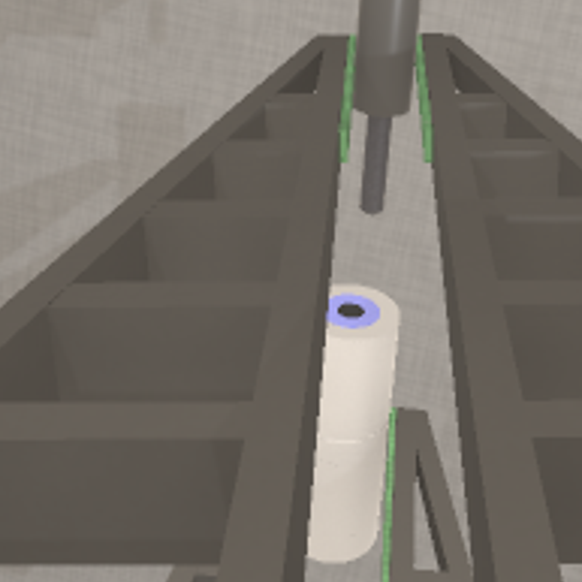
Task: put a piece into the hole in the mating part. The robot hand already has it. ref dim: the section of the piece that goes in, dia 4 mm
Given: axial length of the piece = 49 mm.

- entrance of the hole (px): (350, 310)
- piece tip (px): (371, 210)
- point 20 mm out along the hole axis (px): (360, 201)

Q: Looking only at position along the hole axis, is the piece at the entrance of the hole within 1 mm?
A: no
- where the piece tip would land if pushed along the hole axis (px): (362, 311)
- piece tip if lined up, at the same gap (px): (359, 210)

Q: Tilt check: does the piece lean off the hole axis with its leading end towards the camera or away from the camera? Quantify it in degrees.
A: 0°
